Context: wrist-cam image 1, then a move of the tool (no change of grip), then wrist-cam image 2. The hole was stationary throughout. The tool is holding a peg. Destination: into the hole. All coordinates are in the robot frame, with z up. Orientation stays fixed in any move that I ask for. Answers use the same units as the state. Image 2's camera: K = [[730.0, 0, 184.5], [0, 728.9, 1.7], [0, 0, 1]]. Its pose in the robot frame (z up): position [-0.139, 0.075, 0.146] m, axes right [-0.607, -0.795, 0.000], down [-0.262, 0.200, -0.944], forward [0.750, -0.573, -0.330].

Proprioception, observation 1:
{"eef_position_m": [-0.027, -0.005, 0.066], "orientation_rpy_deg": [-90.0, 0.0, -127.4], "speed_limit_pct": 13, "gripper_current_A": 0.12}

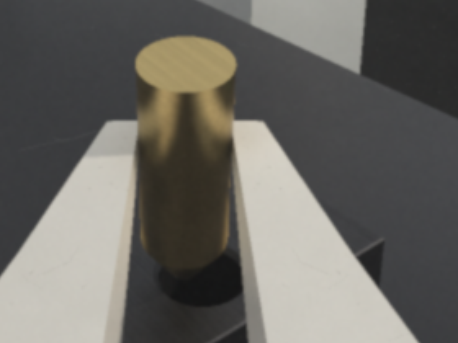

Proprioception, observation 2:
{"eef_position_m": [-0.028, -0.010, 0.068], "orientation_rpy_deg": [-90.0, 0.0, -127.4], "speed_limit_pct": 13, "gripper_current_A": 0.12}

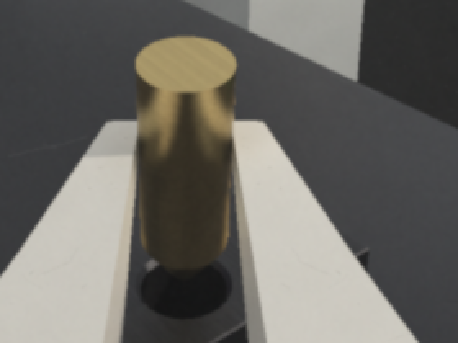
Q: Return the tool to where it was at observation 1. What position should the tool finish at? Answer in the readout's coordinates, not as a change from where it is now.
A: [-0.027, -0.005, 0.066]
